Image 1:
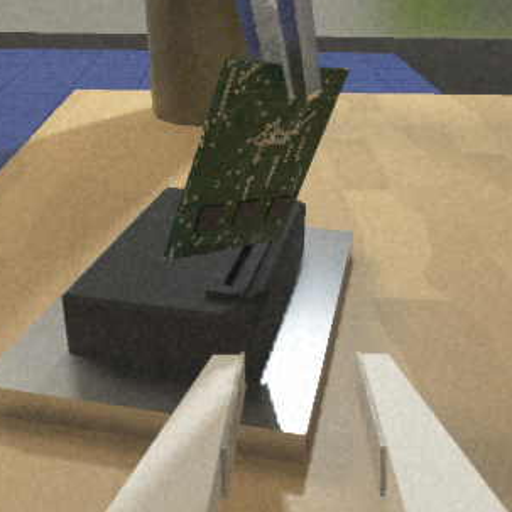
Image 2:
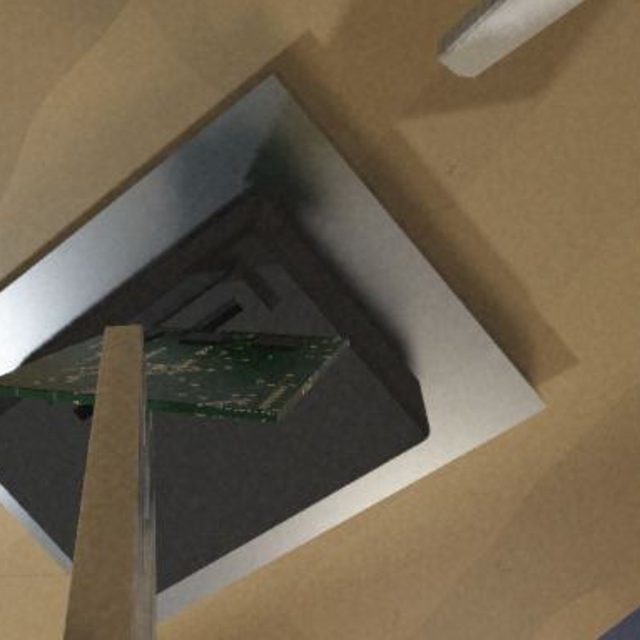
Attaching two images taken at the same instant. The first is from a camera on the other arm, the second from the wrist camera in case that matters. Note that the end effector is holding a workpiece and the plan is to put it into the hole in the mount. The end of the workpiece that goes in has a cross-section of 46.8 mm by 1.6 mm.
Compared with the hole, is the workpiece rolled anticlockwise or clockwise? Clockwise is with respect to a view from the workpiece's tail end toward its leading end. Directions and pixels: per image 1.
clockwise
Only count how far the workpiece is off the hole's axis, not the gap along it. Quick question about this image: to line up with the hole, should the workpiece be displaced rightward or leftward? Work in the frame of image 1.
It should be displaced rightward.
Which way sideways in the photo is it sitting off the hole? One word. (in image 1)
left
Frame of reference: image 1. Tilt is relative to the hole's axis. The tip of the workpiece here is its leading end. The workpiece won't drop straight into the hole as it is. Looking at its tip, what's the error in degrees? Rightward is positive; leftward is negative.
-18°
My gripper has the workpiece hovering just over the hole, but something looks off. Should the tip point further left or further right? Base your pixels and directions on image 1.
Further right.
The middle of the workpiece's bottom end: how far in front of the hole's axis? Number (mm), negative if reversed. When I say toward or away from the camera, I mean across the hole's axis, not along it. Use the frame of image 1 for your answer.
22.1
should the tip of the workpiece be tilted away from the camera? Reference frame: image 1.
no
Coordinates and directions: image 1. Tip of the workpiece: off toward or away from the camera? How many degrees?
Away, 6°
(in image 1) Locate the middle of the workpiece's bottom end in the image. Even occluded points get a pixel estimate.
(225, 248)
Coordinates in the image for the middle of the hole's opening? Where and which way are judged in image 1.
(246, 250)
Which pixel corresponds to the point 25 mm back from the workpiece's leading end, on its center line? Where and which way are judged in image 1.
(250, 181)
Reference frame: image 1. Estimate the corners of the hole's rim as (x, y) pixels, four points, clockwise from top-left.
(257, 221), (267, 222), (233, 286), (222, 284)
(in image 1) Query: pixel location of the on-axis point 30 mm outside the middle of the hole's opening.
(246, 172)
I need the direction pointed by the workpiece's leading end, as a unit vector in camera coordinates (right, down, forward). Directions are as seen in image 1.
[-0.34, 0.82, 0.45]
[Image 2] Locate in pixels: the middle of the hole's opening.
(154, 362)
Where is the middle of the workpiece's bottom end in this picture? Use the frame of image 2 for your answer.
(232, 334)
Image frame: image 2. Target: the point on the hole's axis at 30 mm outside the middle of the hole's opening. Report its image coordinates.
(131, 430)
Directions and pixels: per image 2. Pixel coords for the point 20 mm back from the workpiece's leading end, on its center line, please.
(203, 351)
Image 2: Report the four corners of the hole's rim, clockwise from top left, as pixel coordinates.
(72, 410), (233, 297), (244, 309), (82, 422)
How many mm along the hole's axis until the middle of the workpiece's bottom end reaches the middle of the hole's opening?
12.7 mm
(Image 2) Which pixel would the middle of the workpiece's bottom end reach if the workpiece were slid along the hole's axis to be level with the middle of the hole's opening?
(236, 310)
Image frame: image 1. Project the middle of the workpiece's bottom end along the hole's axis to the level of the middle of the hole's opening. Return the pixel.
(226, 283)
